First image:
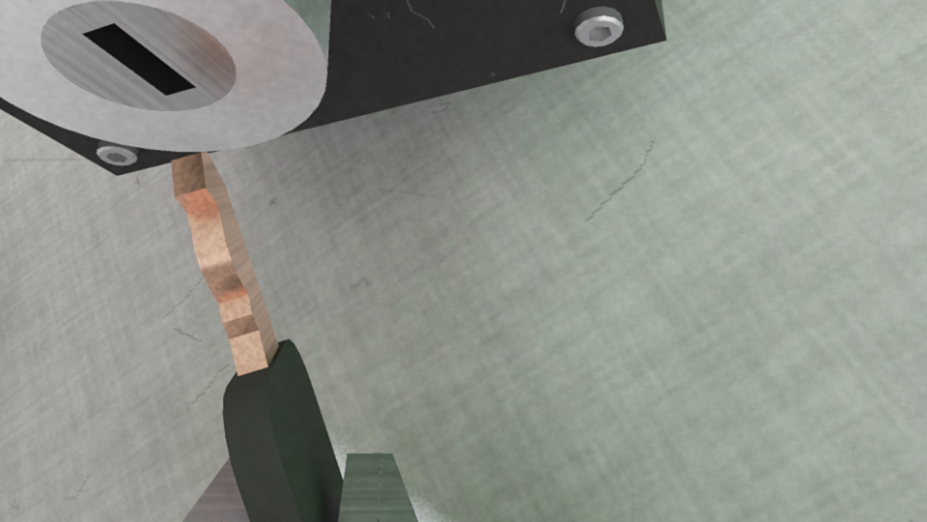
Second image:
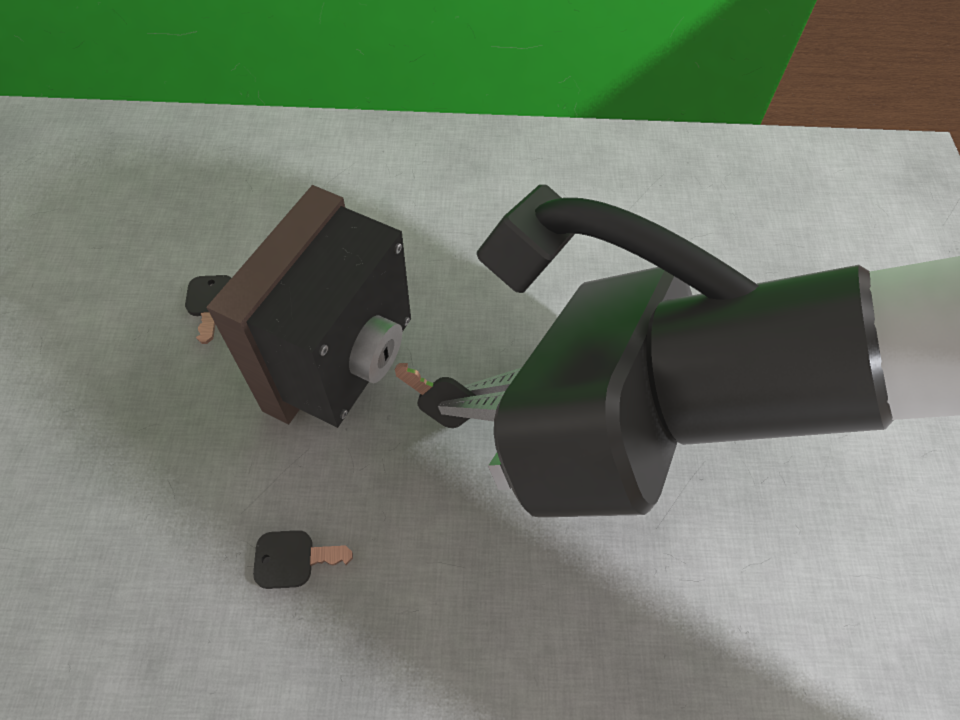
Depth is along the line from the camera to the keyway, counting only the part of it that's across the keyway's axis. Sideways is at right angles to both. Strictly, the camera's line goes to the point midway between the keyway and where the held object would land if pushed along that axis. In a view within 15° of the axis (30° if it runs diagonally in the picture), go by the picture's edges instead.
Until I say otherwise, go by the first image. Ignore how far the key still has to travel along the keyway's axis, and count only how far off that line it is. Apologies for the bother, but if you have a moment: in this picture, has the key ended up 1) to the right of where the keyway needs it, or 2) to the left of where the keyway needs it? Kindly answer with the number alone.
1

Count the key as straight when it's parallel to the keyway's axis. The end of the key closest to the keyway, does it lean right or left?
It leans left.

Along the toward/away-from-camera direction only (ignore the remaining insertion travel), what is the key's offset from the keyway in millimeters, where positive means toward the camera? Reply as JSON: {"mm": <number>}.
{"mm": -4.9}

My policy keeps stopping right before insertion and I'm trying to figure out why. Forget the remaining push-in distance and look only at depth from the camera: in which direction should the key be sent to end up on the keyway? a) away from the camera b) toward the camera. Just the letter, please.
b

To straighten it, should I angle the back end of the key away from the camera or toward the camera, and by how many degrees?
Toward the camera, 23 degrees

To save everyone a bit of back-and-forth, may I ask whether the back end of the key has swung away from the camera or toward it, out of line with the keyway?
Away

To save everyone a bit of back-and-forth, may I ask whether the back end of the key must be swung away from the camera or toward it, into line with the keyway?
Toward
